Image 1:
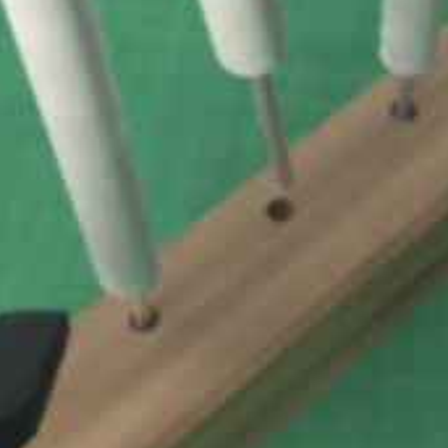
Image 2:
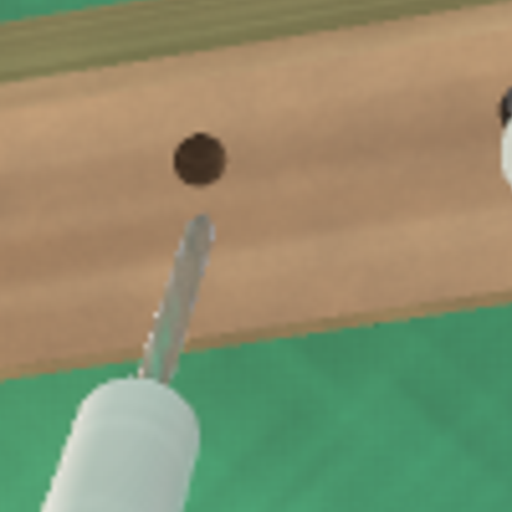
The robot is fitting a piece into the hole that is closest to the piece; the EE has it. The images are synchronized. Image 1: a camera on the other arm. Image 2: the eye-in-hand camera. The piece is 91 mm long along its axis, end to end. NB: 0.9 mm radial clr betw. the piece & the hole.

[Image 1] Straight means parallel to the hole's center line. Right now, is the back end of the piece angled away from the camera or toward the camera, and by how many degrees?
Toward the camera, 10 degrees
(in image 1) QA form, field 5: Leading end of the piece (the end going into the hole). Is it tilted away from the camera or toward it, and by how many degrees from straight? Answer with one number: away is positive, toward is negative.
10°
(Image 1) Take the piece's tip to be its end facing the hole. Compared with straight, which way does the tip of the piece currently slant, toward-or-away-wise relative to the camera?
Away from the camera
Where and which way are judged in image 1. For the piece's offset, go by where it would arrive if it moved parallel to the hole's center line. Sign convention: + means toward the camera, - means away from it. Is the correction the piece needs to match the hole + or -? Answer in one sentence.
The correction is -.
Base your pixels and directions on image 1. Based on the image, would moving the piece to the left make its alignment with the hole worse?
No
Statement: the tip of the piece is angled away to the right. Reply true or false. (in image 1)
true
